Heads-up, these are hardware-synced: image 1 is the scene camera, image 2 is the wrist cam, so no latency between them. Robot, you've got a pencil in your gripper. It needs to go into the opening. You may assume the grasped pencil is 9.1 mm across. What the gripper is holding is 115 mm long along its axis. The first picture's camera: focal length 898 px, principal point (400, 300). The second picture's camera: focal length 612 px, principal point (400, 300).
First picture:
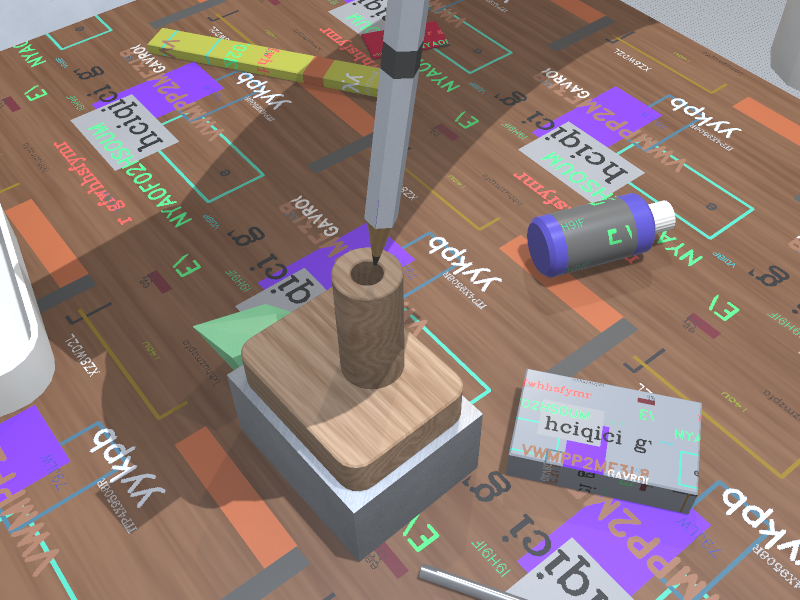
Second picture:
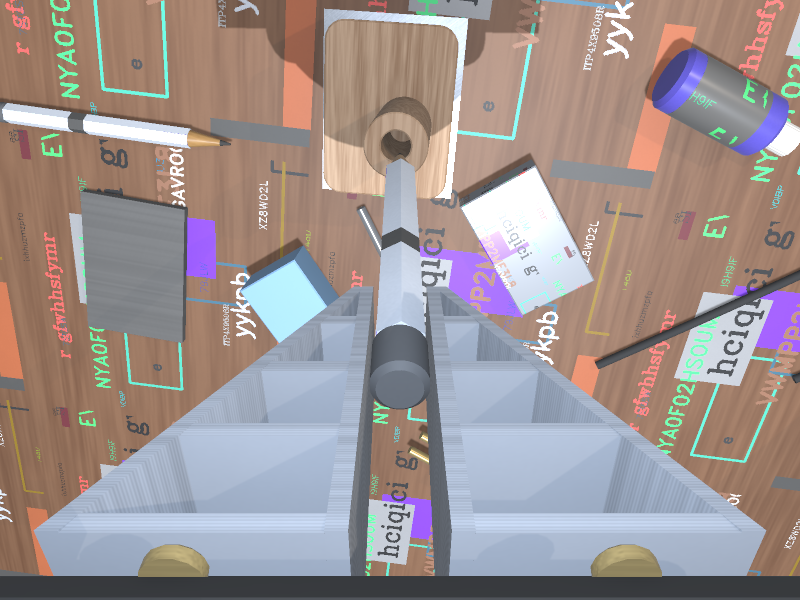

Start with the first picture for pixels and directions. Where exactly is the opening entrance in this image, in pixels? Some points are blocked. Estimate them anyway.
(367, 272)

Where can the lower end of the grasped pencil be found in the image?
(375, 264)

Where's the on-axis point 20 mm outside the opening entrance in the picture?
(364, 221)

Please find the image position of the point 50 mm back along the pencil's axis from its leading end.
(392, 124)

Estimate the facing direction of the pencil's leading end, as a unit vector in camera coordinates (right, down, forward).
[-0.11, 0.63, 0.77]

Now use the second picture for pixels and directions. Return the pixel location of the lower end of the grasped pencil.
(399, 154)

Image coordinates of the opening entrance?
(395, 146)

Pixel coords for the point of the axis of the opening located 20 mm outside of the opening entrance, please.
(390, 159)

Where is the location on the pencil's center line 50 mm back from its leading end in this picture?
(399, 217)

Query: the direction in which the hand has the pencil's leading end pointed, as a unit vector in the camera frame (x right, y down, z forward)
[0.00, -0.50, 0.86]

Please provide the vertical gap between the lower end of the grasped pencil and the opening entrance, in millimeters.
3 mm

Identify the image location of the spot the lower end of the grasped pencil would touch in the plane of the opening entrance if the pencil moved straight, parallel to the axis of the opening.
(400, 152)

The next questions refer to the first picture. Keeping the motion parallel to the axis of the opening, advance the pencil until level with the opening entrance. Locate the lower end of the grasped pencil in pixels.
(375, 272)

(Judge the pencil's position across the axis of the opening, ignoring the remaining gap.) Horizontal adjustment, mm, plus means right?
-2 mm

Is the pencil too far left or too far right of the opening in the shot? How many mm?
Right, 2 mm

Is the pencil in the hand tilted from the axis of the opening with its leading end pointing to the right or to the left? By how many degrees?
Left, 7°

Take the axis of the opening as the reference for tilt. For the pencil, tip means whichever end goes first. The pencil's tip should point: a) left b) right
b

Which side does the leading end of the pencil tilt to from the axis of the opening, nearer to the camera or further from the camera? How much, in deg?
Further, 2°

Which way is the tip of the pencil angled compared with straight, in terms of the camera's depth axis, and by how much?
Away from the camera, 2°

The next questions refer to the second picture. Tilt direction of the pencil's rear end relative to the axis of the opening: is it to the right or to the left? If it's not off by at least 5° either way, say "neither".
neither

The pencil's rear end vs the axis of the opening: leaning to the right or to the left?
Right

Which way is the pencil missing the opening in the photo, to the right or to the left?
It's missing it to the right.

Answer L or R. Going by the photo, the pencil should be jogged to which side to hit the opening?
L
